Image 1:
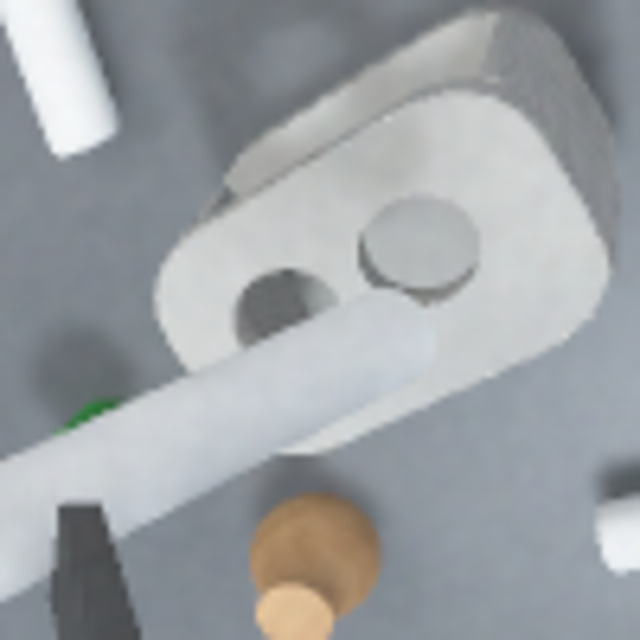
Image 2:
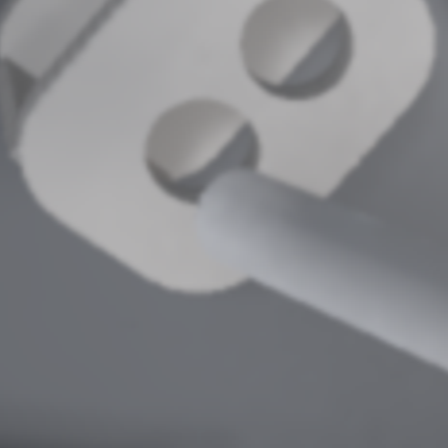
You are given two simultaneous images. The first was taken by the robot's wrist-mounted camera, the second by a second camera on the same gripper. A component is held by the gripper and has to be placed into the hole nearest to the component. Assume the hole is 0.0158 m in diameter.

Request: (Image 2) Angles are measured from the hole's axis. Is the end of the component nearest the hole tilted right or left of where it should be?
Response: left
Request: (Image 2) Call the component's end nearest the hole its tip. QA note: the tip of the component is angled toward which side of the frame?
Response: Left
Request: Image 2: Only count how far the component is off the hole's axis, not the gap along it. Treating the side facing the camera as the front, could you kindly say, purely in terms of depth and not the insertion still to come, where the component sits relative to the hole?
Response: In front of it
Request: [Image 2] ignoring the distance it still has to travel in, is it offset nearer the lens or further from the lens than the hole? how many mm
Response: nearer the lens, 1 mm
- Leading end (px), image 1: (392, 335)
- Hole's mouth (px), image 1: (418, 252)
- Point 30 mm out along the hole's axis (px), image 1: (388, 338)
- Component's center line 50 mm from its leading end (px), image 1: (125, 468)
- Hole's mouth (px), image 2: (203, 152)
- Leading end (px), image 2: (233, 214)
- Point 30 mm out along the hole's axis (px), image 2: (244, 239)
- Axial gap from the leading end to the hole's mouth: 26 mm
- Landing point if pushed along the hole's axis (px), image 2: (199, 143)
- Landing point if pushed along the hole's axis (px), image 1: (417, 262)
